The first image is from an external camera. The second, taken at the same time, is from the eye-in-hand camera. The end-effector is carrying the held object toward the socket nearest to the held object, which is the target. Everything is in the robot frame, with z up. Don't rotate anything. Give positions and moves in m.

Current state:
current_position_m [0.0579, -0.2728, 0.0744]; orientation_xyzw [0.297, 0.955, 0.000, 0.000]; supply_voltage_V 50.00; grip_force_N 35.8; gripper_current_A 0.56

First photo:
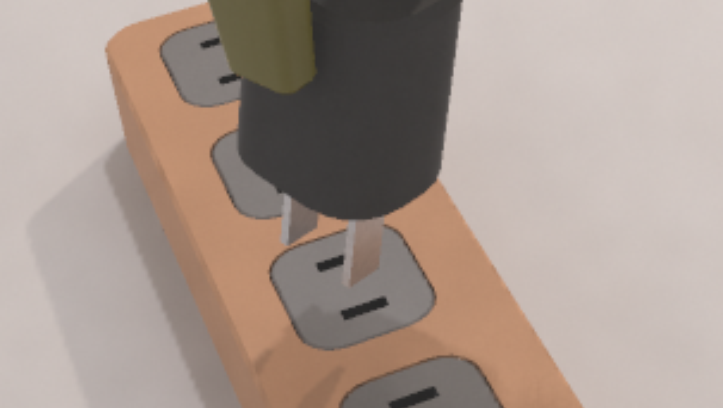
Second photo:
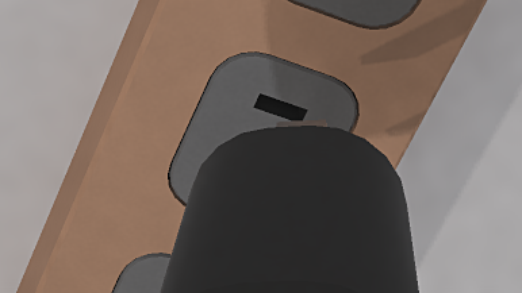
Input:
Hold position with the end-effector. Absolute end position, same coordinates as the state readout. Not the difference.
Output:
[0.0579, -0.2728, 0.0744]

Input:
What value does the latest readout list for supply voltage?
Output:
50.00 V

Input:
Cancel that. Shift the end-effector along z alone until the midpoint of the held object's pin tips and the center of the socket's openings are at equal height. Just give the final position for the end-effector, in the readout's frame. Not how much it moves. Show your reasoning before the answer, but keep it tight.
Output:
Now at [0.0579, -0.2728, 0.0744]
Move by [0.0000, 0.0000, -0.0103]
x: 0.0579 + 0.0000 = 0.0579
y: -0.2728 + 0.0000 = -0.2728
z: 0.0744 - 0.0103 = 0.0641
=> [0.0579, -0.2728, 0.0641]
